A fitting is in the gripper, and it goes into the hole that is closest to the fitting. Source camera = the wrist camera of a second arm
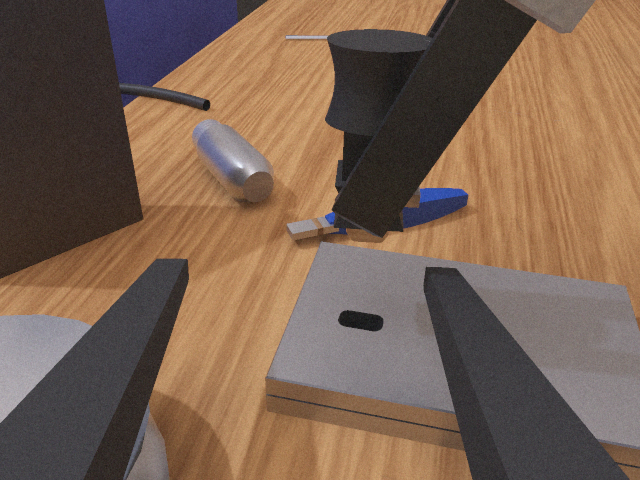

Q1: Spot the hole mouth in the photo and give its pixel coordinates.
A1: (360, 320)

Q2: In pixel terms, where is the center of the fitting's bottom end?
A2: (367, 237)

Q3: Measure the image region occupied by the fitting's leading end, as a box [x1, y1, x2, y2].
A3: [350, 232, 383, 243]

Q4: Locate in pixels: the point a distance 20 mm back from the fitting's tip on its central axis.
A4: (372, 163)

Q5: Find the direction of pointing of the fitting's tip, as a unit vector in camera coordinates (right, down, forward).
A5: [-0.02, 0.82, 0.57]

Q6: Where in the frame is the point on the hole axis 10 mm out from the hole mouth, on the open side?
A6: (363, 291)

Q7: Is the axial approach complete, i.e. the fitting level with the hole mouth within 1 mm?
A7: No

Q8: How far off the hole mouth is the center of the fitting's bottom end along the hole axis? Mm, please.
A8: 25 mm

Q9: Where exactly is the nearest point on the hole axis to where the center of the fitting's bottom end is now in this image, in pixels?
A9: (366, 241)

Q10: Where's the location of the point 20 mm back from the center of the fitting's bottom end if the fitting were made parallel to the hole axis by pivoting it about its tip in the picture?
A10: (372, 163)

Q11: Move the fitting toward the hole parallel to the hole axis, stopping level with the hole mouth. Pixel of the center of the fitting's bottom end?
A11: (361, 316)

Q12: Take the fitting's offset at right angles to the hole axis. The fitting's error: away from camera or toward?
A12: Away from the camera.

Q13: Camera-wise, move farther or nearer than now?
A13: Nearer

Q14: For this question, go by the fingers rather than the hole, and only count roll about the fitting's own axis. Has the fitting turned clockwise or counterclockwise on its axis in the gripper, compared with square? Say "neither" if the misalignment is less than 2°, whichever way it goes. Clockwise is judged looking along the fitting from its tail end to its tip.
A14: Counterclockwise

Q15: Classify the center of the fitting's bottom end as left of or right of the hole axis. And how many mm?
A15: 0 mm

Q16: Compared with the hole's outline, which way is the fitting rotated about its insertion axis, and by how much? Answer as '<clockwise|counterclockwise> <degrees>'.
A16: counterclockwise 8

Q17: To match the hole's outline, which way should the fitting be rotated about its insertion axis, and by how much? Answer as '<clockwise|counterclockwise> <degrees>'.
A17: clockwise 8
